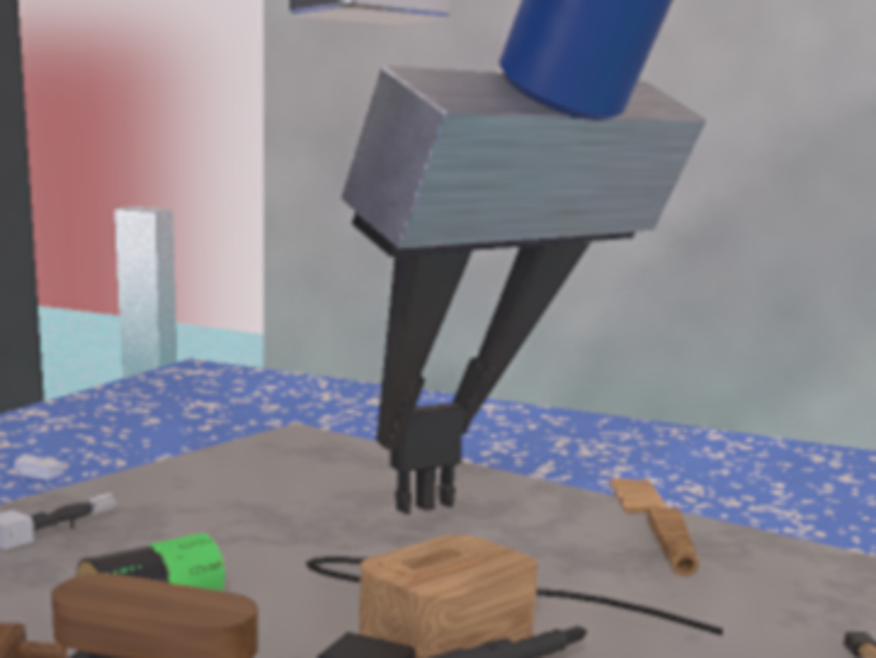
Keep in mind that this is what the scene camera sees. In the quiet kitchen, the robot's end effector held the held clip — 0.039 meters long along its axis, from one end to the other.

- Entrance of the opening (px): (431, 558)
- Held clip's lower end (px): (425, 508)
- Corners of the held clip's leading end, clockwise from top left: (395, 510), (443, 502), (454, 507), (405, 514)
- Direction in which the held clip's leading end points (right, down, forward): [-0.01, 0.95, 0.31]
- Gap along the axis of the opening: 10.9 mm
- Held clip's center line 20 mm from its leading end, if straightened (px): (427, 458)
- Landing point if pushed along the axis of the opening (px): (423, 535)

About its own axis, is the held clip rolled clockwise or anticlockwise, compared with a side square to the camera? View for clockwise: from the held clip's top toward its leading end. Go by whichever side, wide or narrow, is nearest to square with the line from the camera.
Anticlockwise

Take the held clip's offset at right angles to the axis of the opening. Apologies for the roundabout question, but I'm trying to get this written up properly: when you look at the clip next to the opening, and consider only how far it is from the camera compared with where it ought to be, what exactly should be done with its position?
Move it closer to the camera

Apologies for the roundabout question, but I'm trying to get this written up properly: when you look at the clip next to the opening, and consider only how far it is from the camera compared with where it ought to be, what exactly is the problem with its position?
It's too far from the camera

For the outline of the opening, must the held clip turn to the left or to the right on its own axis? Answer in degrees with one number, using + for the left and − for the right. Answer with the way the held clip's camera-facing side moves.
-12
